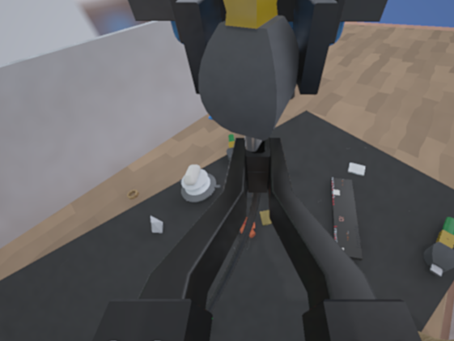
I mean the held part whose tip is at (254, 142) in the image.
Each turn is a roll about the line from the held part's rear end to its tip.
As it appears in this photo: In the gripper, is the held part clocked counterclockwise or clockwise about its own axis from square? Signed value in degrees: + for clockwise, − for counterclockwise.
+21
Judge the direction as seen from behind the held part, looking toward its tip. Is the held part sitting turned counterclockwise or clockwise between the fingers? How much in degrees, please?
21 degrees clockwise
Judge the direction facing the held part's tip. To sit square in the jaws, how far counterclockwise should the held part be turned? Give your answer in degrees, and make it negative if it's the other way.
-21
